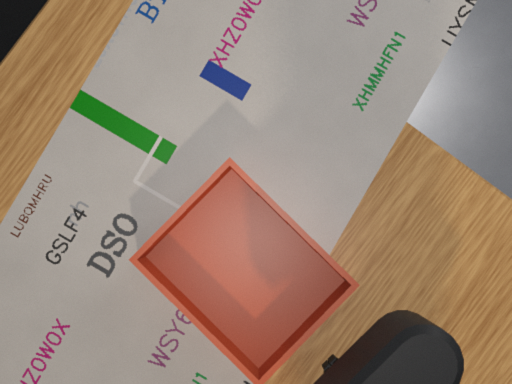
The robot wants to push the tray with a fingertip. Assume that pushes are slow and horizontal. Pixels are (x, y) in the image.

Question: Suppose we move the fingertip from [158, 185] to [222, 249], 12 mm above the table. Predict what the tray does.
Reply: It slides along with almost no turn.
